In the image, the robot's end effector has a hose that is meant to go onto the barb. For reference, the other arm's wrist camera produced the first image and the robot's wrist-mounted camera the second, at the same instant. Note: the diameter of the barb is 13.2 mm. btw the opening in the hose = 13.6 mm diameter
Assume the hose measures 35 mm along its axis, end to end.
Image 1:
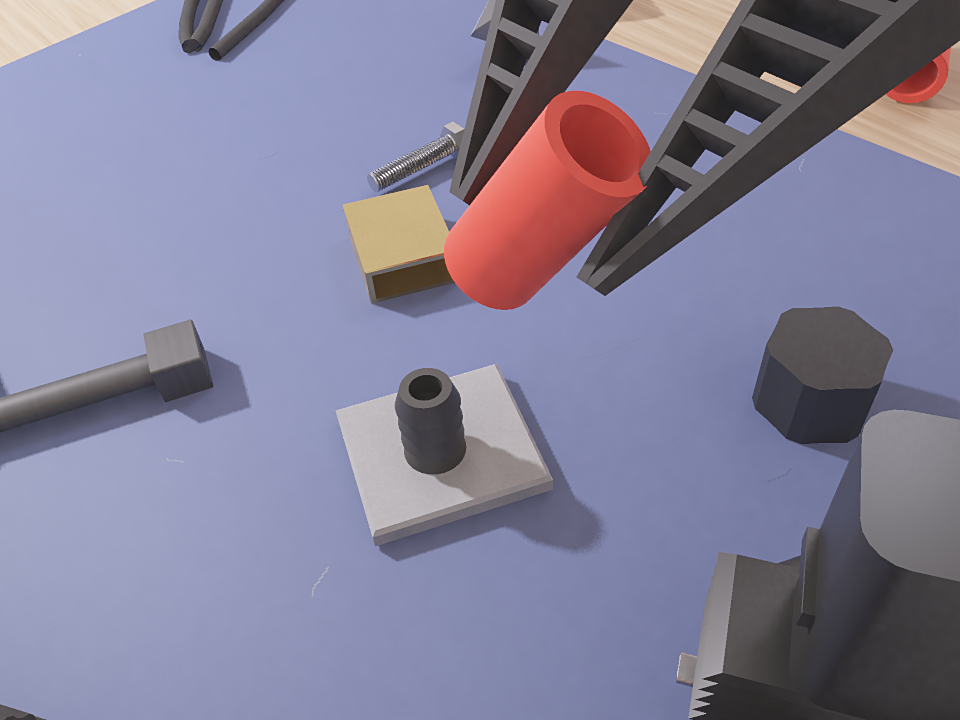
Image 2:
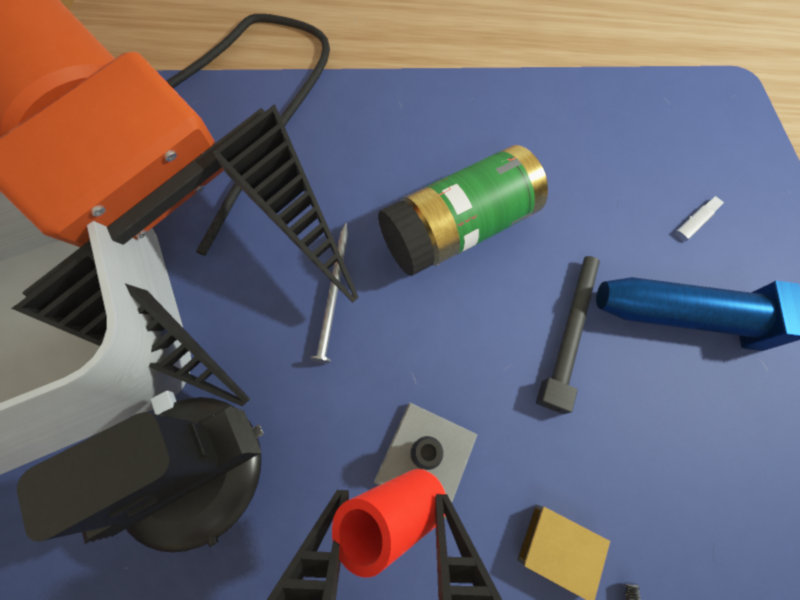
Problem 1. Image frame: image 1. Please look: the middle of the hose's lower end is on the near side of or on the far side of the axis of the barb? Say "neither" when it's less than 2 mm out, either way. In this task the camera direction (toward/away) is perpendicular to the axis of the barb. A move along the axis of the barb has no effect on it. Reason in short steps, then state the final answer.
Leading end at (491, 264), barb at (425, 387)
Gap along the axis ≈ 25.0 mm
Pushed straight on, it lands at (497, 358)
Its miss has a component of 20.8 px to the far side
Scale that way ≈ 3.81 px/mm
Offset = 20.8 / 3.81 = 5.5 mm
So: Far side
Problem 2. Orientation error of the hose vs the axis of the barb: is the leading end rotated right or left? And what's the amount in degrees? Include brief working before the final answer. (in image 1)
Leading end at (491, 264)
30 mm back along its center line: (580, 164)
If it were straight, that would be at (481, 115)
The difference has a component of 91.6 px right
At about 6.61 px/mm, that's 91.6 / 6.61 = 13.9 mm
Its tail end leans asin(13.9 / 30) = 28° that way, so its leading end points left
So: Left, 28°
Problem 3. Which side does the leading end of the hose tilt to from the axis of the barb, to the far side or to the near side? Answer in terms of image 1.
Far side
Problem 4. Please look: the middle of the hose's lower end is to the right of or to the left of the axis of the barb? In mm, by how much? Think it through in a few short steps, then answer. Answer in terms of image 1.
Leading end at (491, 264), barb at (425, 387)
Gap along the axis ≈ 25.0 mm
Pushed straight on, it lands at (497, 358)
Its miss has a component of 74.7 px right
Scale that way ≈ 5.1 px/mm
Offset = 74.7 / 5.1 = 14.6 mm
So: Right, 14.6 mm
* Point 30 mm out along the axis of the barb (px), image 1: (407, 272)
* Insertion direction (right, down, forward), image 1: [0.06, 0.67, 0.74]
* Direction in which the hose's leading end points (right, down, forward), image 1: [-0.44, 0.41, 0.80]
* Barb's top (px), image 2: (428, 452)
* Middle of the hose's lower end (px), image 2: (421, 498)
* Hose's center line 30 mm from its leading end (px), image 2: (371, 530)
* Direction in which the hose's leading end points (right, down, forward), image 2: [0.48, 0.14, 0.87]
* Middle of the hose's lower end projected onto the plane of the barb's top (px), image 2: (417, 493)
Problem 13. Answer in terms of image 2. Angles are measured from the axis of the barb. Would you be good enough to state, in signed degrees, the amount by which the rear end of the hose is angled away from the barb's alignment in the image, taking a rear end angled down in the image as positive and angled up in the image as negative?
+11°
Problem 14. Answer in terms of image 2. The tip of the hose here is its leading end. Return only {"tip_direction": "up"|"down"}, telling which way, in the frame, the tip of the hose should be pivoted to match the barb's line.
{"tip_direction": "down"}
